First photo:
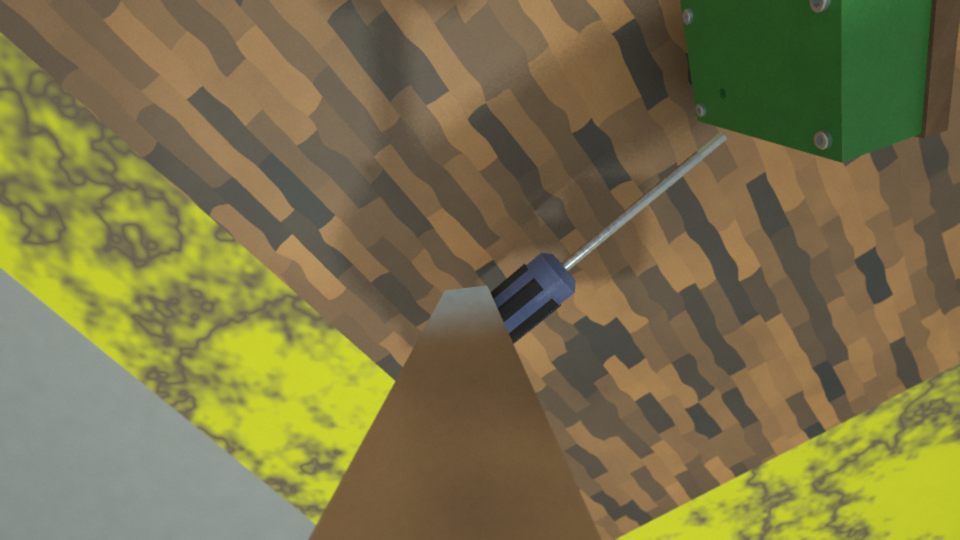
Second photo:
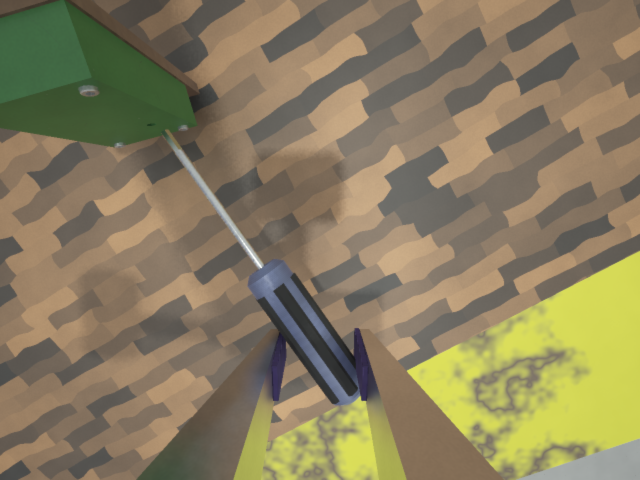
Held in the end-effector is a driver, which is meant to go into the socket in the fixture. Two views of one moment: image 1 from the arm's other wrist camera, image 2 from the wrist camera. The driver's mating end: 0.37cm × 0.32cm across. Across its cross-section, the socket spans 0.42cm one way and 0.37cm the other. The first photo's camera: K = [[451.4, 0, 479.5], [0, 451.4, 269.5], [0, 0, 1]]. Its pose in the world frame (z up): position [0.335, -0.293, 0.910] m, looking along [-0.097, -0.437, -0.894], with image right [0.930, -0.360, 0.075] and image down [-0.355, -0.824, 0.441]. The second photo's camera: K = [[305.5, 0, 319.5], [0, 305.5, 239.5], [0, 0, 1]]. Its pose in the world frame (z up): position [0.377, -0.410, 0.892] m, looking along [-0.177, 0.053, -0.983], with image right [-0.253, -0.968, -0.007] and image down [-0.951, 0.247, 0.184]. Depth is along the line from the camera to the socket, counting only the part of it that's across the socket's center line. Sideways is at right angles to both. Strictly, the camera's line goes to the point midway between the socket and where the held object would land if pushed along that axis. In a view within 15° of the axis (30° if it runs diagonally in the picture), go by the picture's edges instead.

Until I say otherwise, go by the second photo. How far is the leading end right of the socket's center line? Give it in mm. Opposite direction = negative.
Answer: 4.1
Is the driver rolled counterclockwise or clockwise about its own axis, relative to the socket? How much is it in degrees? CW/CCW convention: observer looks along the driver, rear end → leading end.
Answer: Unclear from this view: probably between 23° clockwise and 7° counterclockwise. I'd look again from closer, or from another side.
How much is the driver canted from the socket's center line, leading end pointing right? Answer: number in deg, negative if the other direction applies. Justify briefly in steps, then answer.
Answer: Leading end at (164, 131)
50 mm back along its center line: (235, 230)
If it were straight, that would be at (201, 245)
The difference has a component of 34.6 px right
At about 2.39 px/mm, that's 34.6 / 2.39 = 14.5 mm
Its rear end leans asin(14.5 / 50) = 17° that way, so its leading end points left
So: -17
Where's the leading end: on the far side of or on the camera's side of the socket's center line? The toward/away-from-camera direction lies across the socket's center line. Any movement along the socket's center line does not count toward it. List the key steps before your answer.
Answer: The second photo: leading end at (164, 131), socket at (151, 124)
The first photo: leading end at (723, 135), socket at (722, 93)
Let g be the gap along the axis, d the offset away from the second photo's camera, and s the offset to the right in the second photo
s ≈ 4.1 mm
In the second photo it looks 3.3 mm out along the axis: 0.96 g + 0.26 d = 3.3
In the first photo it looks 13.1 mm across the axis (down is positive): -0.66 d + 0.75 s = 13.1
Solving: g = 7.6 mm, d = -15.2 mm
So: camera's side
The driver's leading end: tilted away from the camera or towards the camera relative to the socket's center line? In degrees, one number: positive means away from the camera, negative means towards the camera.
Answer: 12
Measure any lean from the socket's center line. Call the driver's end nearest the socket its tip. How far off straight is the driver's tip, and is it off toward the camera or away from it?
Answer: 12°, away from the camera
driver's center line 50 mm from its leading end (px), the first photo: (606, 232)
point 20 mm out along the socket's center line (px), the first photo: (667, 115)
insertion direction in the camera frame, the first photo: [0.93, -0.35, -0.09]
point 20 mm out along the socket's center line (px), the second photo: (166, 168)
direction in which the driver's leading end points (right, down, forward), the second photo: [-0.57, -0.82, -0.08]
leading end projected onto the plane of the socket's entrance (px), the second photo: (158, 112)
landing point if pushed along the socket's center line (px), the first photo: (746, 126)
